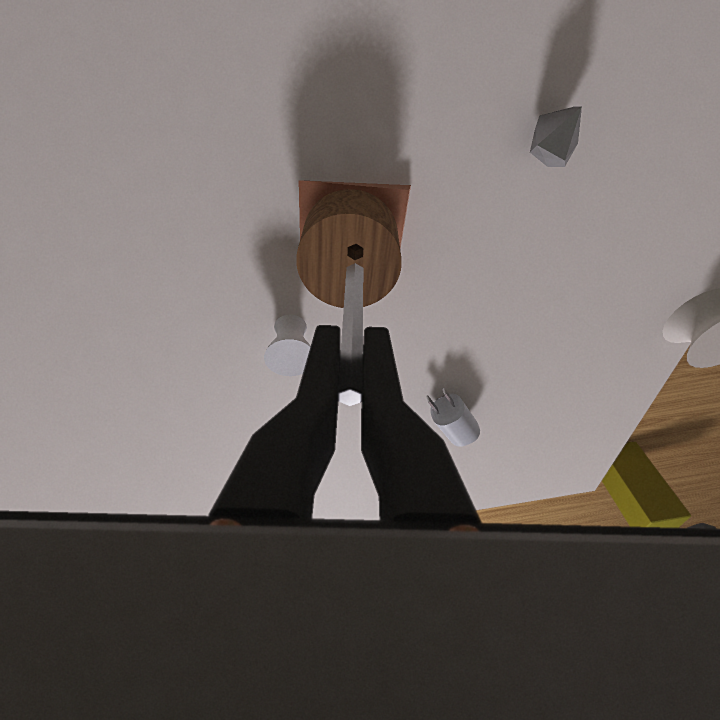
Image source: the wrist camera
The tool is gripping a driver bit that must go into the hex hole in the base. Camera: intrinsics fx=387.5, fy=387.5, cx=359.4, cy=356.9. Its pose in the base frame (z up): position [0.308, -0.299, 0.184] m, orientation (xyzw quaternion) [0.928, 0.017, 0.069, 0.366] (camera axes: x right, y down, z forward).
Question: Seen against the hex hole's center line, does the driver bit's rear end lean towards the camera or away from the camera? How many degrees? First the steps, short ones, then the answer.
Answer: If it were straight, the driver bit would be seen about 30° from end-on
It's seen about 30° from end-on
Its rear end leans 30 - 30 = 0°
Final answer: 0 degrees

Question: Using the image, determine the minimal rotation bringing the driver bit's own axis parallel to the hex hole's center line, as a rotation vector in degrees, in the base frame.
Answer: [0, 0, 0]

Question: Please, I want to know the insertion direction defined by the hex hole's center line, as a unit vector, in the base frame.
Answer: [0.13, 0.00, -0.99]

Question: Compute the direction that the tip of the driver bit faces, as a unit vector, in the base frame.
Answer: [0.13, 0.00, -0.99]

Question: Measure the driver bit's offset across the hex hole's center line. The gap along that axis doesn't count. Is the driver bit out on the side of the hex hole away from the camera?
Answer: No

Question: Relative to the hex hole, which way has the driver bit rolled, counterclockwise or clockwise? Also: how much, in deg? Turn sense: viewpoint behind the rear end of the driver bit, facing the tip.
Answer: 2 degrees counterclockwise

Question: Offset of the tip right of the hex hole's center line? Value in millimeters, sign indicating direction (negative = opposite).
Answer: 0.0
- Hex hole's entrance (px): (355, 252)
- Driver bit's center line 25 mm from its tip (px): (353, 308)
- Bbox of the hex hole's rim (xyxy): [347, 243, 363, 260]
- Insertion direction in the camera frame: [0.01, -0.68, 0.74]
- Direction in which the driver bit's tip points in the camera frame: [0.01, -0.68, 0.74]
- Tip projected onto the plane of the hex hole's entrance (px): (355, 244)
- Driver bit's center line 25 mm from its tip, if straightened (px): (353, 308)
